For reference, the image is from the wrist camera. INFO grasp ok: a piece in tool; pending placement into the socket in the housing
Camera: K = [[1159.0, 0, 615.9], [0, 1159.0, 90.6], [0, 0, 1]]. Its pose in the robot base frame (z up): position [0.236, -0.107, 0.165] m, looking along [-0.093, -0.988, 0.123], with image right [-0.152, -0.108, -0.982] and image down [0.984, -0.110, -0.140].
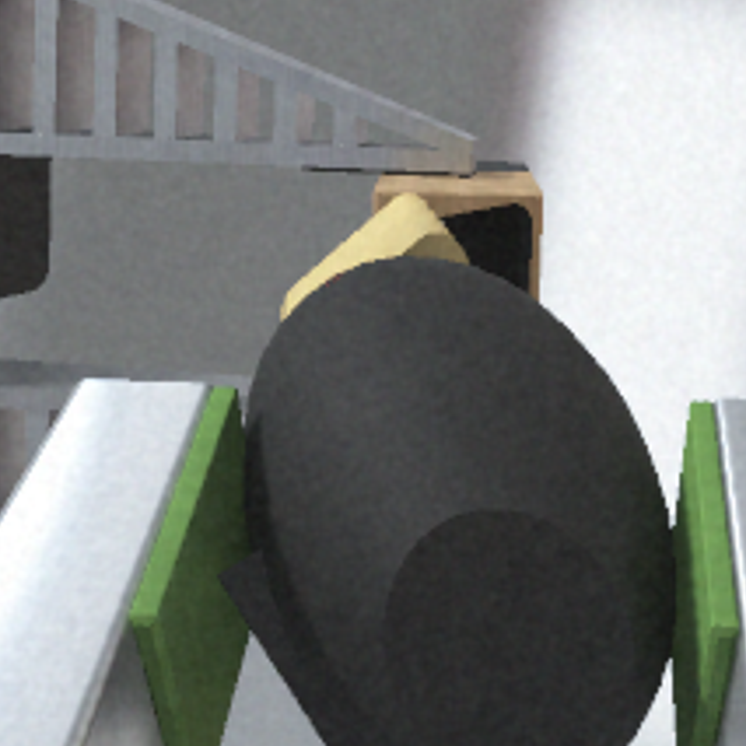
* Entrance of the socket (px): (455, 313)
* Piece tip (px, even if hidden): (402, 341)
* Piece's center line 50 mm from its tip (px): (461, 506)
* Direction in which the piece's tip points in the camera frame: [-0.27, -0.05, 0.96]

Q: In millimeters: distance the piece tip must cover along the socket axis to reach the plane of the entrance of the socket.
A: Unclear from nearly end-on: roughly 24 to 42 mm. A look from the side would settle it.
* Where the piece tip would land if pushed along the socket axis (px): (409, 292)
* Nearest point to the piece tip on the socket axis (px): (456, 366)

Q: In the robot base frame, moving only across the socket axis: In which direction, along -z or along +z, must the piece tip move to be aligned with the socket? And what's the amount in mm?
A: -z, 6.6 mm

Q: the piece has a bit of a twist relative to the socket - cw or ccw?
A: ccw

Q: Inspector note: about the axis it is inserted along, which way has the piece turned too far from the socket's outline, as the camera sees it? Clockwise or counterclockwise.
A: counterclockwise

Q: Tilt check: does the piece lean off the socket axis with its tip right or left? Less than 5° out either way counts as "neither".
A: Left

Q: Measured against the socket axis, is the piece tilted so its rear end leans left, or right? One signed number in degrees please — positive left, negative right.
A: -7

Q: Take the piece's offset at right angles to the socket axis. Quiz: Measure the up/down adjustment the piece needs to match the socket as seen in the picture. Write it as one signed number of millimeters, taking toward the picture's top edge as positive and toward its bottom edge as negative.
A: -3.3 mm

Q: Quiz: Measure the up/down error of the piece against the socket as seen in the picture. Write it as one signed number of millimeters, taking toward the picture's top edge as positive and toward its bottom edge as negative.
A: +3.3 mm

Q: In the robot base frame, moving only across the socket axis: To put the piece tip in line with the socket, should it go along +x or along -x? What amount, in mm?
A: +x, 2.1 mm

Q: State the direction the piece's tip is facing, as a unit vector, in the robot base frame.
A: [-0.10, -0.92, 0.39]

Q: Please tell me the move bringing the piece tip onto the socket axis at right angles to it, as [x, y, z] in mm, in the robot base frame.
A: [2.1, -2.1, -6.6]

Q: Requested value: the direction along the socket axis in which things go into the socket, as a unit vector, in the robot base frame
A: [-0.12, -0.96, 0.27]
